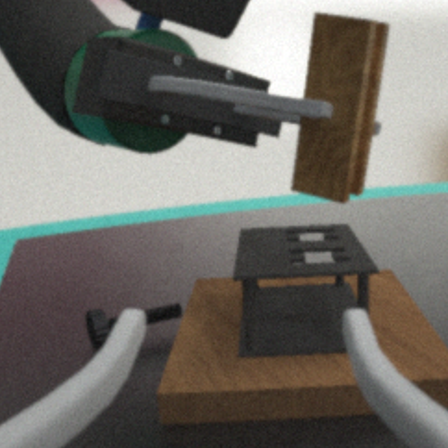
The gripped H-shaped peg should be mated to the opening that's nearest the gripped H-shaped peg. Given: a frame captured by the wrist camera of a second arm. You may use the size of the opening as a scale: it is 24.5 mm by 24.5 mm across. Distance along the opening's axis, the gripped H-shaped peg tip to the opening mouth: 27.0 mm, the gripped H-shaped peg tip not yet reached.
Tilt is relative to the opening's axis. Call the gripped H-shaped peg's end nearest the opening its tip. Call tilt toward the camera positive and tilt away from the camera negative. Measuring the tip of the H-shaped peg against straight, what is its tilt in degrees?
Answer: -6.6°
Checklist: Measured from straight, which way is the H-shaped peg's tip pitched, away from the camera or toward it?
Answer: The tip is pitched 6.6° away from the camera.
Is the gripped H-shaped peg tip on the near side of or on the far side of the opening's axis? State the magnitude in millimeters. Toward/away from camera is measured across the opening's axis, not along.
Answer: Unclear from this view: somewhere between 9 mm to the near side and 5 mm to the far side. A closer look or another angle would help.
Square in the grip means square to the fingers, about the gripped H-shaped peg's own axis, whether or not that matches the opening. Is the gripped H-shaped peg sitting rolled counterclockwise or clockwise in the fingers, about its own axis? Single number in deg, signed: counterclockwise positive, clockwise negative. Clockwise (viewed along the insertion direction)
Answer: +20.0
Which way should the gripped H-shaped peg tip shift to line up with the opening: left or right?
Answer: left
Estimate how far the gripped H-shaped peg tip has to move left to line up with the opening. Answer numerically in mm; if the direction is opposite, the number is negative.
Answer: +4
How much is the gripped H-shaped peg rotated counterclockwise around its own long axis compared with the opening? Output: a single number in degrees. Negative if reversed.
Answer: -28.4
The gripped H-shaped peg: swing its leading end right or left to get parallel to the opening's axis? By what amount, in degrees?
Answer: 9.9° right
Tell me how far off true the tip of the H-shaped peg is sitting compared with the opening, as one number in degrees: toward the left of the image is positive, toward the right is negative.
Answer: 9.9°
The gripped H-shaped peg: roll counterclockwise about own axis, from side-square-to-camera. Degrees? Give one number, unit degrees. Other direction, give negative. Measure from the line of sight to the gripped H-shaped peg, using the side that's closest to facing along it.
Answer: -20.7
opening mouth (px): (318, 255)
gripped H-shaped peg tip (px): (327, 191)
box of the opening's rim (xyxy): [289, 247, 350, 263]
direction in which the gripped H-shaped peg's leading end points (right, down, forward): [-0.11, 0.89, 0.44]
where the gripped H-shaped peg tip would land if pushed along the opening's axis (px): (329, 255)
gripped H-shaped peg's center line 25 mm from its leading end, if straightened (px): (325, 131)
